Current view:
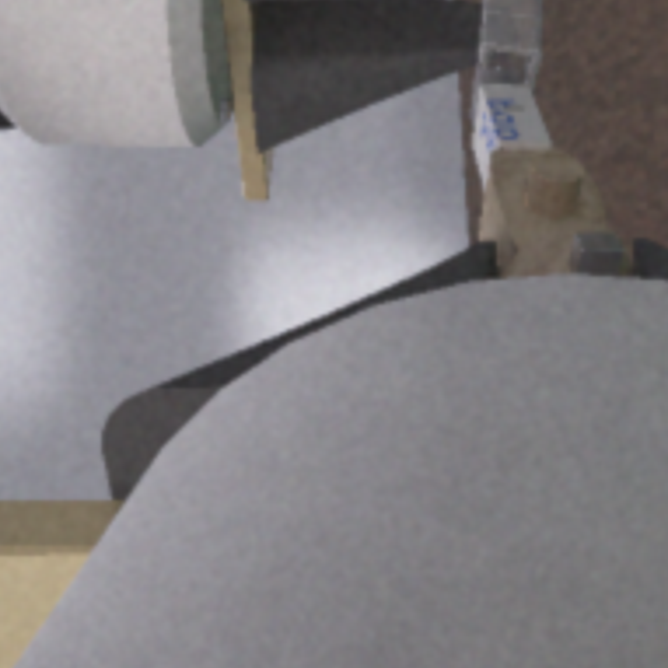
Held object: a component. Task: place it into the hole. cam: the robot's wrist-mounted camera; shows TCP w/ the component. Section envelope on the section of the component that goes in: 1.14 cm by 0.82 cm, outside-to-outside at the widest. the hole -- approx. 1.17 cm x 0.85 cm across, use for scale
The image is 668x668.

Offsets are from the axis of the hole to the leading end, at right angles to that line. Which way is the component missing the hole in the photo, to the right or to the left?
It's missing it to the left.

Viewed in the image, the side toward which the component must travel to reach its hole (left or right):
Right

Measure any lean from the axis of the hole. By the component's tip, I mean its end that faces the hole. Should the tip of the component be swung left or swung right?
It should be swung right.

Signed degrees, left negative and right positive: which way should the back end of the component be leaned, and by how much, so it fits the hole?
-11°

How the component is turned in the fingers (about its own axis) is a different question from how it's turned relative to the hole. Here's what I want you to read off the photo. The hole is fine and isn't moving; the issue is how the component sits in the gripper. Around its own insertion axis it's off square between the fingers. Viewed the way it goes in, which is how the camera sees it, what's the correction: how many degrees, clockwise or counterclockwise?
10 degrees counterclockwise

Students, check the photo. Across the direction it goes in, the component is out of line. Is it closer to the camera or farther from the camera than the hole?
Farther

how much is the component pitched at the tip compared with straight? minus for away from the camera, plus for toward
-14°

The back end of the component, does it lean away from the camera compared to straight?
No

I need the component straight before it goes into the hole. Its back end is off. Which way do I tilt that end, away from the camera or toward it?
Away from the camera.
